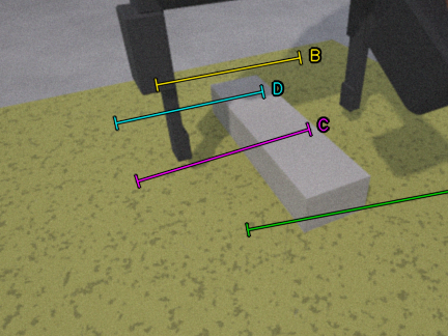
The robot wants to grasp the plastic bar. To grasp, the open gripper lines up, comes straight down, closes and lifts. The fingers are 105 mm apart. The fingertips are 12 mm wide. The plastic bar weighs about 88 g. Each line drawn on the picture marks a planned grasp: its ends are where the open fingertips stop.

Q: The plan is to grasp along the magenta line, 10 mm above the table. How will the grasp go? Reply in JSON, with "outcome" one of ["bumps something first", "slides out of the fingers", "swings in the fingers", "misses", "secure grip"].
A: {"outcome": "secure grip"}
